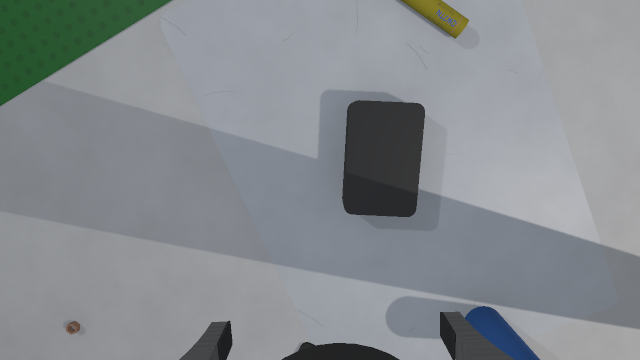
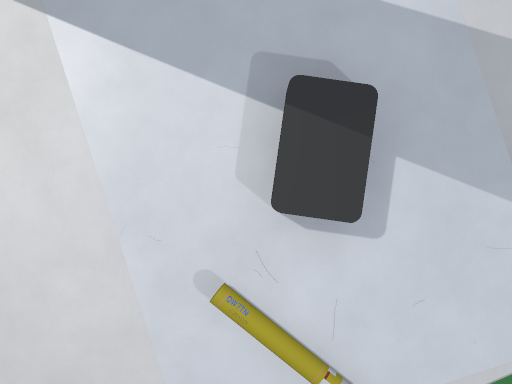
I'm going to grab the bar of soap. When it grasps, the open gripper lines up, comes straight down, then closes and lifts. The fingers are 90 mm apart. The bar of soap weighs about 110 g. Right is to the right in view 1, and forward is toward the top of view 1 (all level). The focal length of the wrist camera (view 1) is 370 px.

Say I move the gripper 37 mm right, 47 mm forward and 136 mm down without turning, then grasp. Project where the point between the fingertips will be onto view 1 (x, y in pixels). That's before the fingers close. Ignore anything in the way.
(378, 174)

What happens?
The fingers miss it, and close on air.
